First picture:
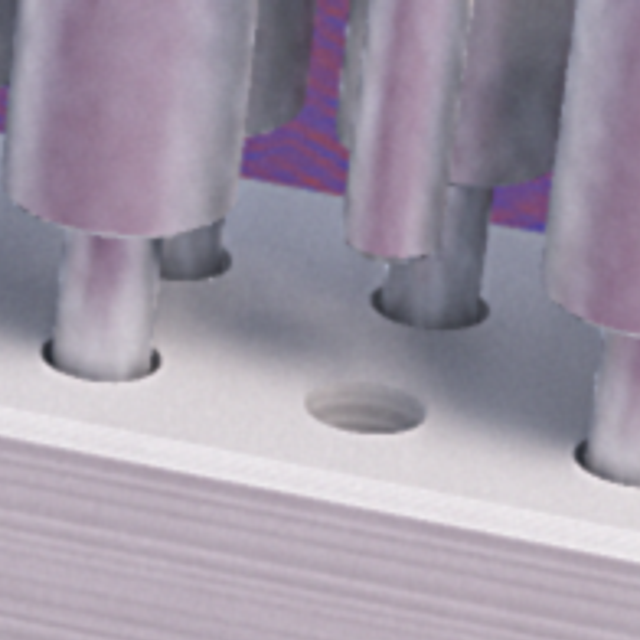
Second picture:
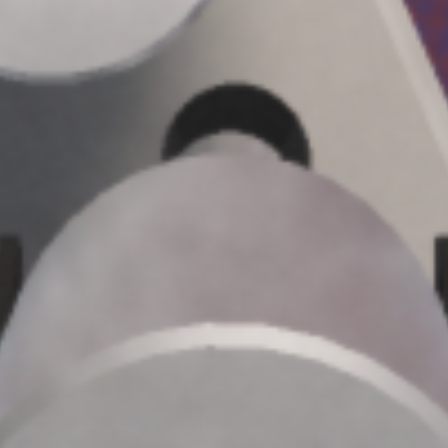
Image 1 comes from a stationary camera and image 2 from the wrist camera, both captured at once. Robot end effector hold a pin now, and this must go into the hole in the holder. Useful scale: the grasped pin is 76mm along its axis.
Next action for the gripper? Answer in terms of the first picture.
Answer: It's lined up and straight, so guide it straight in.
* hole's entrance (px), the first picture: (365,408)
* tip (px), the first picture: (389,249)
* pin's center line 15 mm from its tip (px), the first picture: (411,78)
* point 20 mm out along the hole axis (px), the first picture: (392,185)
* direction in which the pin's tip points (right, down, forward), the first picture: [-0.04, 0.87, 0.50]
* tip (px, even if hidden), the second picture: (229,199)
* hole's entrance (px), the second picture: (236,162)
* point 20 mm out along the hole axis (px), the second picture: (237,220)
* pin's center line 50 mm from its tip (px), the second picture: (228,435)
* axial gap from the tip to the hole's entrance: 14 mm
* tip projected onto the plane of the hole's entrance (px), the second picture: (229,160)
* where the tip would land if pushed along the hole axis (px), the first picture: (370,406)
